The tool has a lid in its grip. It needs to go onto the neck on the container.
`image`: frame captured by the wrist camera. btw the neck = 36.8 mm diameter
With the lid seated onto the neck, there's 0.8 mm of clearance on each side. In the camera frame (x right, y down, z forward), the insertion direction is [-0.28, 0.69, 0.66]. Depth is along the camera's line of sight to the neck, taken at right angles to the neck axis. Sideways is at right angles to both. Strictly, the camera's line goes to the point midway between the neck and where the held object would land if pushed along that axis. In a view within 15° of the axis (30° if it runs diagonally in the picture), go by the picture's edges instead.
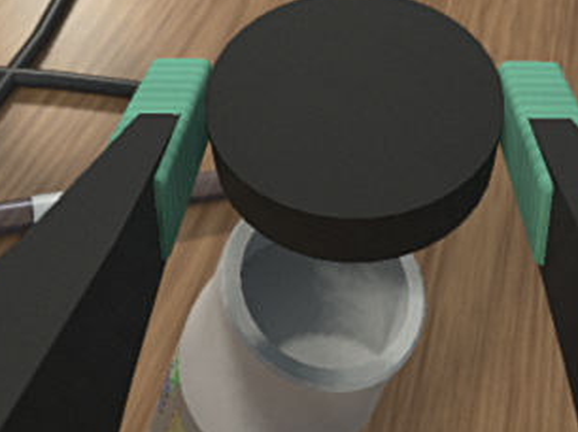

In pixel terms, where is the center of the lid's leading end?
[353, 137]

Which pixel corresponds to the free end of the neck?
[326, 279]

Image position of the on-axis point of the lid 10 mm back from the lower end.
[353, 94]

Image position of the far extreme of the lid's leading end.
[401, 45]

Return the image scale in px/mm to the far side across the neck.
5.2

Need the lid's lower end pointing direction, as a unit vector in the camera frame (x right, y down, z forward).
[0.01, 0.73, 0.68]

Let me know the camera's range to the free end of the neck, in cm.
14.3 cm

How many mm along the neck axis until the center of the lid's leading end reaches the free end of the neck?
28 mm

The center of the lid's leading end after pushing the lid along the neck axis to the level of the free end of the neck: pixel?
[306, 231]

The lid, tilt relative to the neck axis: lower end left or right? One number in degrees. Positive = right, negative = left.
16

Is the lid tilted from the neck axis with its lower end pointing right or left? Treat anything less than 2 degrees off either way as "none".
right

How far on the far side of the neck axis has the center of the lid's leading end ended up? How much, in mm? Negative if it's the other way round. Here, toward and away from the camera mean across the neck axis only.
6

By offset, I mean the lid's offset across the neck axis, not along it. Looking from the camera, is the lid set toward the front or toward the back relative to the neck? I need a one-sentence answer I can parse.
It is set toward the back.
